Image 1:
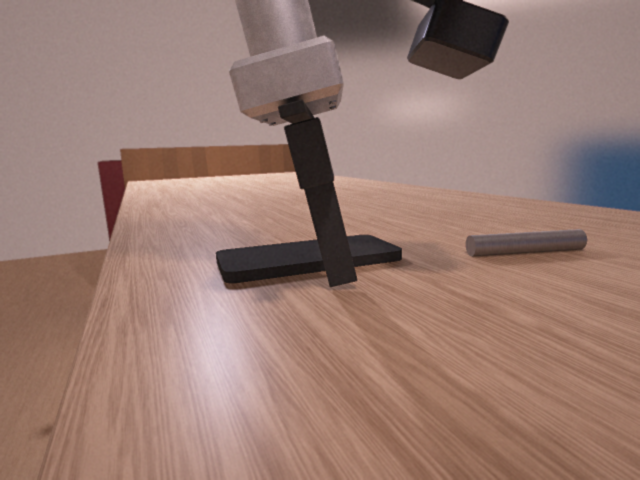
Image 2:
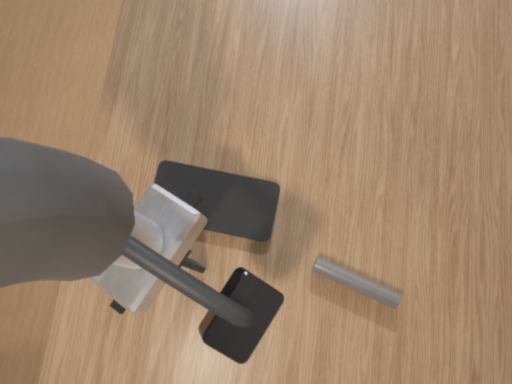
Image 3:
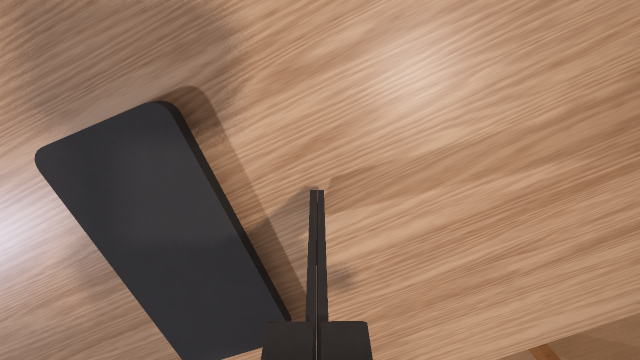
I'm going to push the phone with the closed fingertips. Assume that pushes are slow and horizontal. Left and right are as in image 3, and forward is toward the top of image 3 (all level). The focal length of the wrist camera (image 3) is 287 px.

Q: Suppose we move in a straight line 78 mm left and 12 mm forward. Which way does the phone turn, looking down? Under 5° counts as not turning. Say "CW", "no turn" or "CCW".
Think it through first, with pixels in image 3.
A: The push goes from [317, 204] to [160, 183].
In image 3, it goes mostly left.
The center of mass is at [181, 252].
The push's line passes above the center of mass.
Pushing left, above the center of mass, turns it counterclockwise.
Answer: CCW

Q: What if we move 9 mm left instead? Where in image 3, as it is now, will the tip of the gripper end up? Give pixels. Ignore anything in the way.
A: [299, 204]
